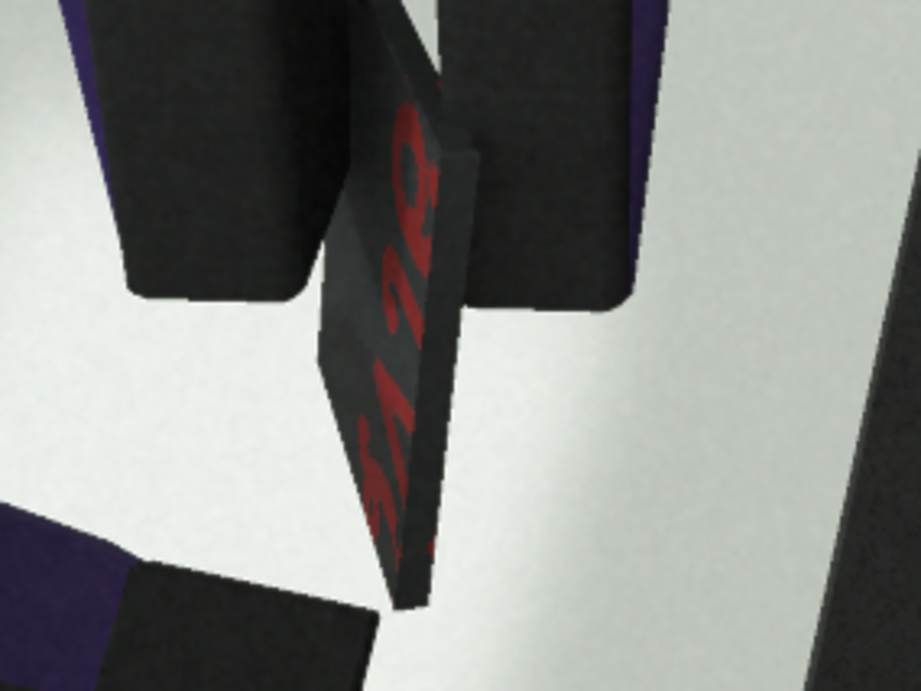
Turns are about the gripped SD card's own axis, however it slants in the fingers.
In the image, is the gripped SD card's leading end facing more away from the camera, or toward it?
Away

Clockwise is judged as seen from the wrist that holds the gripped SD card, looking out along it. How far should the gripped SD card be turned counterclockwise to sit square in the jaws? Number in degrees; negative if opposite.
-22

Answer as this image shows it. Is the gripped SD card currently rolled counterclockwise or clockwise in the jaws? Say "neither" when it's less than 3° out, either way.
Counterclockwise
